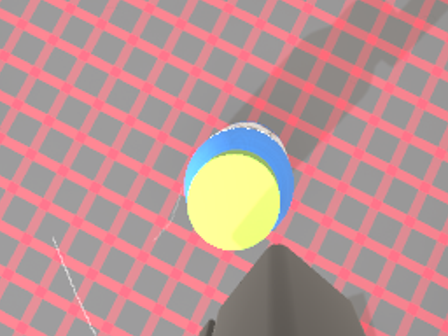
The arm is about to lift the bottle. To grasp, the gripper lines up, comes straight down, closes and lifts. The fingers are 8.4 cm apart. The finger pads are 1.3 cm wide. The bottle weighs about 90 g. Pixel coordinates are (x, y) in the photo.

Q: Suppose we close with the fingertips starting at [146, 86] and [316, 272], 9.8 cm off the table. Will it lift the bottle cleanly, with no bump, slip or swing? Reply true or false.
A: true
